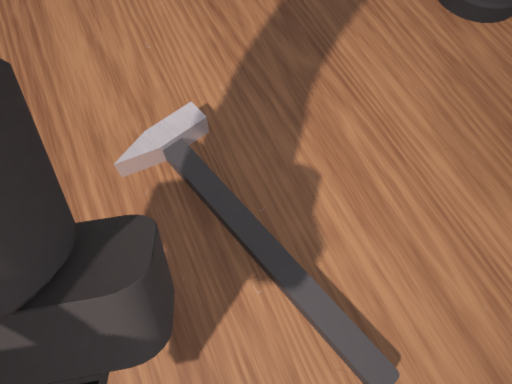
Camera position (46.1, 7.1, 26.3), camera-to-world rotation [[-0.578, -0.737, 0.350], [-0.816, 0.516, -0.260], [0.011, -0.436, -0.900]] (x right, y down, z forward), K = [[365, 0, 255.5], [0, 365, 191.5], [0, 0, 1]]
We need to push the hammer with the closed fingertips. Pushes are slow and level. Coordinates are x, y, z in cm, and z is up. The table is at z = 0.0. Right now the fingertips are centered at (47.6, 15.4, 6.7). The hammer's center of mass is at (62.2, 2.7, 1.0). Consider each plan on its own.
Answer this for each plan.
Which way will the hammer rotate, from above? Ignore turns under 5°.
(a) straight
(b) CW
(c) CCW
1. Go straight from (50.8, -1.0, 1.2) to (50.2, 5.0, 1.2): b
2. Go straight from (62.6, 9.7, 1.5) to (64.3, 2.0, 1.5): b
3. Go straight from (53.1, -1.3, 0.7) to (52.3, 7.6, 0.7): b
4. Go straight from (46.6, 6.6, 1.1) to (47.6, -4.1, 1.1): c
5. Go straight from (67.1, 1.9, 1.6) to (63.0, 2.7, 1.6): a
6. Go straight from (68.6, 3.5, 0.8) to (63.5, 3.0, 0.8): a
